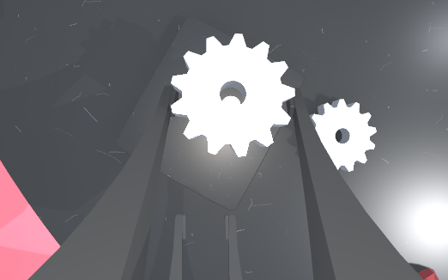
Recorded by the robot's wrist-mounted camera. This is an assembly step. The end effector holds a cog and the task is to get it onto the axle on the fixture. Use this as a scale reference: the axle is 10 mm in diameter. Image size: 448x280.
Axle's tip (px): [230, 105]
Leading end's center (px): [230, 99]
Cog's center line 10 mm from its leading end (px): [232, 96]
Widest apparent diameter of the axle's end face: 19 px
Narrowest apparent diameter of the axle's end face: 19 px

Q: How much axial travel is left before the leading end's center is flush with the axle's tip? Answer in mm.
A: Hard to tell from nearly end-on: probably 28 to 49 mm. A look from the side would help.
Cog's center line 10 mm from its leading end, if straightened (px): [231, 96]
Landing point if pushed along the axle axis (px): [229, 105]

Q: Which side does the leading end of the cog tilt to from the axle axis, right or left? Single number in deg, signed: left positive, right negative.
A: +1.8

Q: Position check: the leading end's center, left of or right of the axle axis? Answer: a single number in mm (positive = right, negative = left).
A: -0.6

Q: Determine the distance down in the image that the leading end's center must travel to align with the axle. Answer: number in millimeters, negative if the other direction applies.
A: +0.2
